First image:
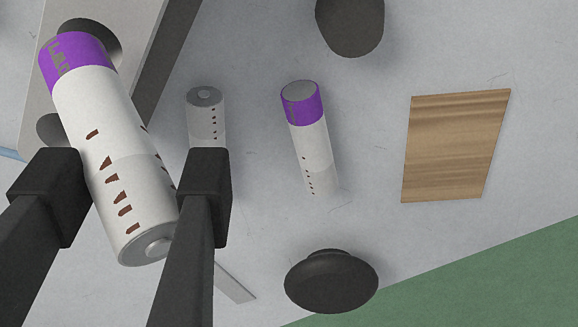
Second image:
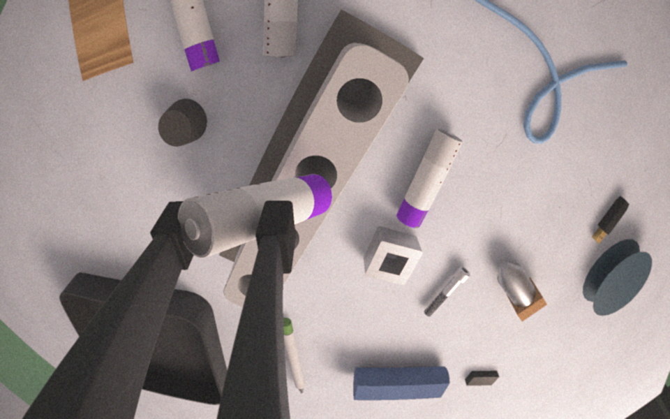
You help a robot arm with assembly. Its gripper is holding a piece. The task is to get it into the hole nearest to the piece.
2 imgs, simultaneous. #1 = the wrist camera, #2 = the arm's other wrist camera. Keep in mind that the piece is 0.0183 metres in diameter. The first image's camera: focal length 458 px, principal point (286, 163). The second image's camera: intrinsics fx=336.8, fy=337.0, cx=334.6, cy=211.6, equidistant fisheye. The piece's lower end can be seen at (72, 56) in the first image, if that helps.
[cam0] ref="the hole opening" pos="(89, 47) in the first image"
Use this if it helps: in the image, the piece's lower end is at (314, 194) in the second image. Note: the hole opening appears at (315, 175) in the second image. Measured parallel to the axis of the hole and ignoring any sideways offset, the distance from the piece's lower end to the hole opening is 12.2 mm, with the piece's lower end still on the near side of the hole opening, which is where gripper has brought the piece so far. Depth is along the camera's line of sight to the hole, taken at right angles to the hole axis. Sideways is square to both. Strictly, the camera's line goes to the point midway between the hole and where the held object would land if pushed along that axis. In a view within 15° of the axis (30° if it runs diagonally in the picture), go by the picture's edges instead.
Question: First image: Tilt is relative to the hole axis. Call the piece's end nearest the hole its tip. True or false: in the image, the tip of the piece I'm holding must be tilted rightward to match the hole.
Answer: True

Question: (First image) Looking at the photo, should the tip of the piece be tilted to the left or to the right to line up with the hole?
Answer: To the right.

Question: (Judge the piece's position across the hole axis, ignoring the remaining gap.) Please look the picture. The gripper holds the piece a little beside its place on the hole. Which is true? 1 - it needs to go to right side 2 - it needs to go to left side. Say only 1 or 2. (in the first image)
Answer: 1

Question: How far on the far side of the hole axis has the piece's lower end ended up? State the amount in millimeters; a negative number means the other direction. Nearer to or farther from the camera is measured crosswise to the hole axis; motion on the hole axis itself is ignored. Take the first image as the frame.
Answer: -3.0

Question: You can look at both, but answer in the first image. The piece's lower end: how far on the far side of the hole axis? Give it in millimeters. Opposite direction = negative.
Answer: -3.0

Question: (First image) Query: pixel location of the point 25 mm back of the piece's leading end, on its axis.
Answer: (100, 118)

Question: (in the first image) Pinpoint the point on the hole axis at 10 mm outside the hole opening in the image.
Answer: (79, 64)

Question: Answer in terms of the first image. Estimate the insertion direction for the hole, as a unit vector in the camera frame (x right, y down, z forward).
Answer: [0.00, -0.69, 0.73]

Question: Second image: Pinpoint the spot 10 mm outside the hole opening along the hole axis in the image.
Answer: (314, 184)

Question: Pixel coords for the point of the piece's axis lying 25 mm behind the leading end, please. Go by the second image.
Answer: (278, 204)

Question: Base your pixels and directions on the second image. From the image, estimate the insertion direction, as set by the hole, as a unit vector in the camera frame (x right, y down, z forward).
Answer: [0.00, -0.49, 0.87]

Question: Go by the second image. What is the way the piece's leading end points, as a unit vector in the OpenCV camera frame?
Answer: [0.50, -0.19, 0.85]

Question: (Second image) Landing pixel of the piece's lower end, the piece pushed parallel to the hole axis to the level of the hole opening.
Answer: (316, 183)

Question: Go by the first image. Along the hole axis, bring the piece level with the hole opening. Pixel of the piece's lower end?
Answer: (86, 36)
